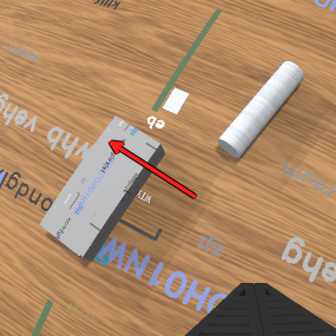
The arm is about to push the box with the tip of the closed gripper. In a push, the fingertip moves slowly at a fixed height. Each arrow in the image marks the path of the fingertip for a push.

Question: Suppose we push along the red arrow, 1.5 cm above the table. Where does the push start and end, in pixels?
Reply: From [194, 196] to [111, 142]

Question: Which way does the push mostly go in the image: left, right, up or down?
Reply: left

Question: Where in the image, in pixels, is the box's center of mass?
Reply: [102, 188]

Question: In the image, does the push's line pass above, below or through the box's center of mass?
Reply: Above it

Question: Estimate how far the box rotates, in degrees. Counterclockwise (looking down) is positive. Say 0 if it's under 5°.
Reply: 40
